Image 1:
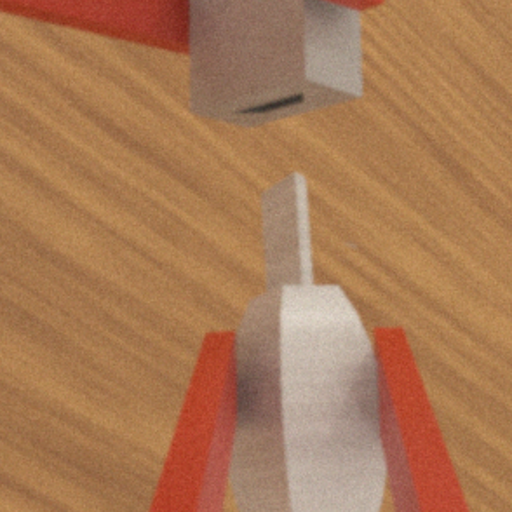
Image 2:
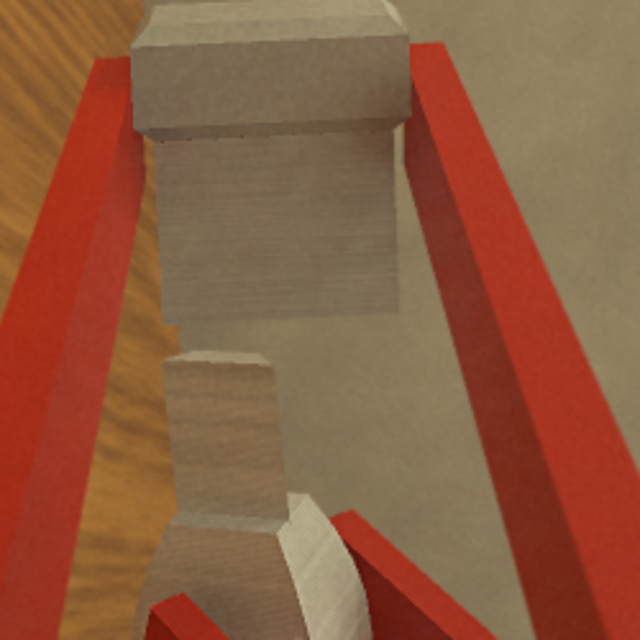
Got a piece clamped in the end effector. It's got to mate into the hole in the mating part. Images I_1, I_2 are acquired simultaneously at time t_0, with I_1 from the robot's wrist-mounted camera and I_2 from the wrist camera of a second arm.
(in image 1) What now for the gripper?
Swing the piece's rear end 2.7° to the left, pivoting on its tip. Roll it 23.2° clockwise, as seen from its rear end. Move the piece 0.1 cm to the left and 1.0 cm nearer to the camera. Then guide it straight in.
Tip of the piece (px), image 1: [286, 183]
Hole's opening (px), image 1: [274, 105]
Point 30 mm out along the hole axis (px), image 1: [278, 334]
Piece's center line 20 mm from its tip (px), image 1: [295, 327]
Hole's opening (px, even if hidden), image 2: [280, 298]
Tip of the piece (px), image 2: [222, 356]
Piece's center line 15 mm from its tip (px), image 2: [238, 505]
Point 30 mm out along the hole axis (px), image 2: [293, 613]
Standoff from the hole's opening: 0.8 cm
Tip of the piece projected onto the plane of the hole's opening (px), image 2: [218, 273]
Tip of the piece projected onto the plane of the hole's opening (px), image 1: [284, 125]
